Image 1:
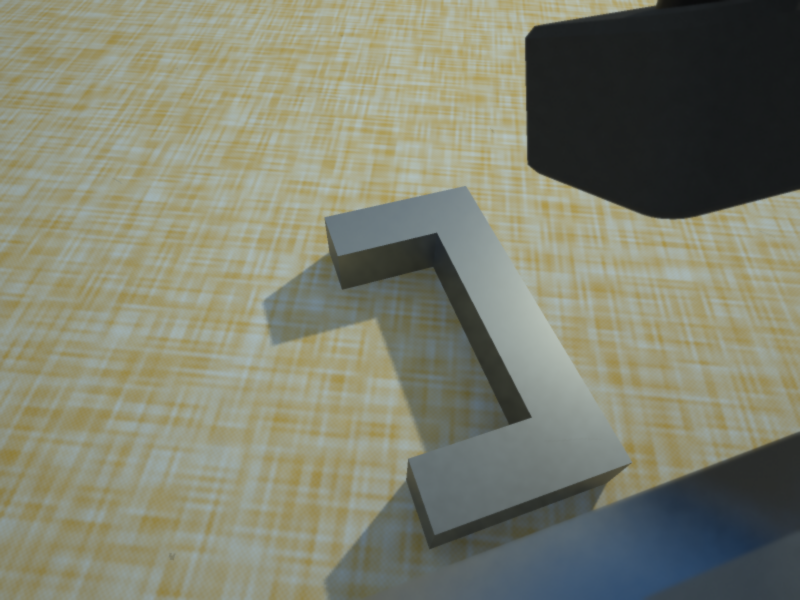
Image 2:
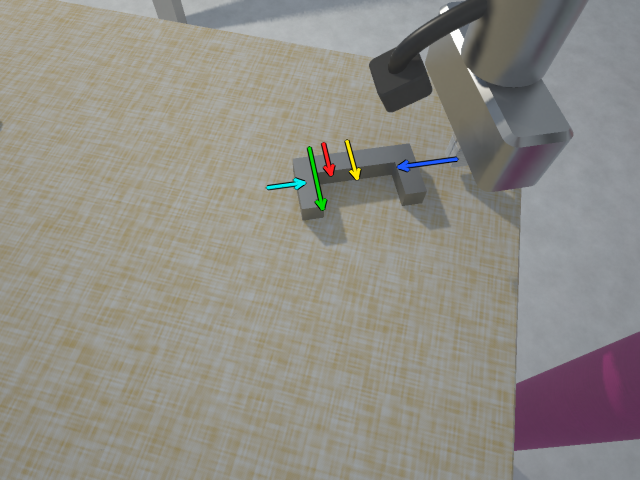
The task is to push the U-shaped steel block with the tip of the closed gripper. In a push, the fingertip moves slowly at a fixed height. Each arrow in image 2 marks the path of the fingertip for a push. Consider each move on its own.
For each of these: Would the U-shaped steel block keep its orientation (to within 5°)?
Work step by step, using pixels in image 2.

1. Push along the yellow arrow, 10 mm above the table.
Center of mass: (355, 174)
Path: (347, 141) to (357, 178)
The line of the push goes through the center of mass.
That leaves almost no lever to turn it.
Answer: Yes

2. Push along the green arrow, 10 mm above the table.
Center of mass: (355, 174)
Path: (309, 148) to (322, 208)
Looking along the push, its line passes 38 mm right of the center of mass.
Pushing on the right turns it counterclockwise.
Answer: No

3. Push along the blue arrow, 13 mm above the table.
Center of mass: (355, 174)
Path: (456, 159) to (399, 166)
The line of the push goes through the center of mass.
That leaves almost no lever to turn it.
Answer: Yes

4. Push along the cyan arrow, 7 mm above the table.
Center of mass: (355, 174)
Path: (268, 187) to (303, 182)
Looking along the push, its line passes 1 mm left of the center of mass.
That leaves almost no lever to turn it.
Answer: Yes
